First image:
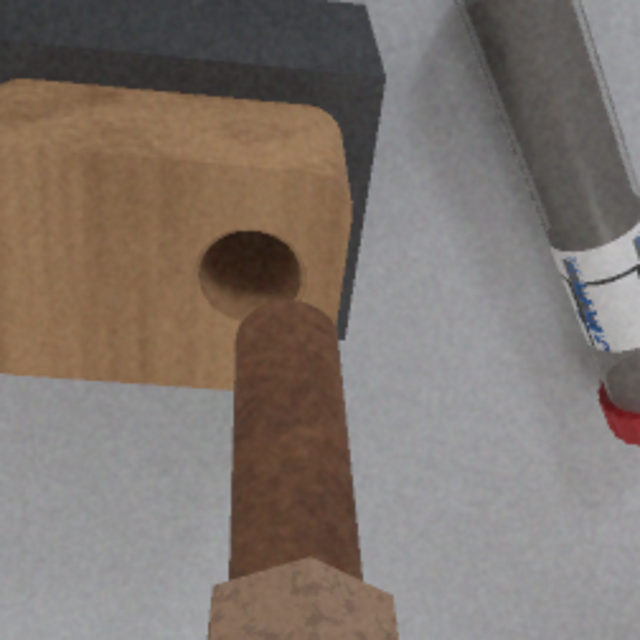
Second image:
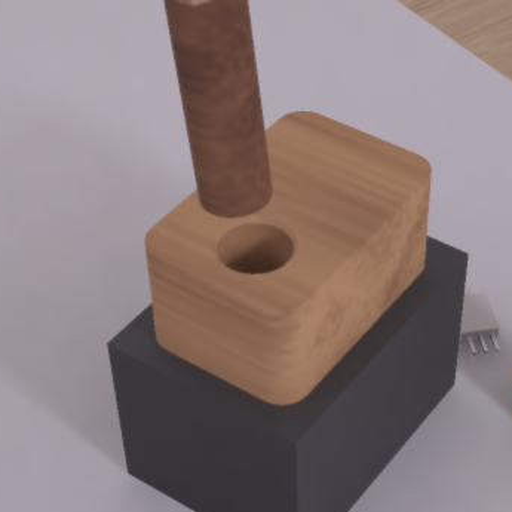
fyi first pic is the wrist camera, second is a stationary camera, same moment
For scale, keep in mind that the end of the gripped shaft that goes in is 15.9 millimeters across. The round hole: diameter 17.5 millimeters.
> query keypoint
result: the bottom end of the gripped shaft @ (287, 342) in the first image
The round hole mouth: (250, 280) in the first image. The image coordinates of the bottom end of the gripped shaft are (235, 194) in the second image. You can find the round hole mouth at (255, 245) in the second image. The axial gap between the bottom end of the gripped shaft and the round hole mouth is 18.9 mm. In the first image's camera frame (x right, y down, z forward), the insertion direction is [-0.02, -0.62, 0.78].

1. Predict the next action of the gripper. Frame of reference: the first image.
Swing the gripped shaft's tail end 5° to the near side, pivoting on its tip. Move the gripped shaft 6.1 mm left. Then slide it straight in.
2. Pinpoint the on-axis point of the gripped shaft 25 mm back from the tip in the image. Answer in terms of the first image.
(291, 456)
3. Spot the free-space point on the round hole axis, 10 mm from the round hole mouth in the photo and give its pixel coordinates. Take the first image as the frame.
(248, 310)
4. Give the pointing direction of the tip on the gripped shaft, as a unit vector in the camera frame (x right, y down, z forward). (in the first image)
[-0.03, -0.68, 0.73]
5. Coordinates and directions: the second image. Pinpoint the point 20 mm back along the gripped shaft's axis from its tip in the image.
(223, 116)
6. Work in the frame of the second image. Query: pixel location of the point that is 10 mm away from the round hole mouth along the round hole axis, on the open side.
(253, 211)
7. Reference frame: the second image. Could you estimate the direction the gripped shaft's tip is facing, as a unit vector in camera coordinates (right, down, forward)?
[0.08, 0.71, 0.70]
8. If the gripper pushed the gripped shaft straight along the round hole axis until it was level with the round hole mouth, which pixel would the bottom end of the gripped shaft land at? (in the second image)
(239, 260)
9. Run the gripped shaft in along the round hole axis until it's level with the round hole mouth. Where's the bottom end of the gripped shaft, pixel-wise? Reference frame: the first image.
(286, 282)
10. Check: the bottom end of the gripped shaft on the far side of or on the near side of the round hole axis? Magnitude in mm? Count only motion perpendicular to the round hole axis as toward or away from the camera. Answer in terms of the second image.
4.9 mm to the near side
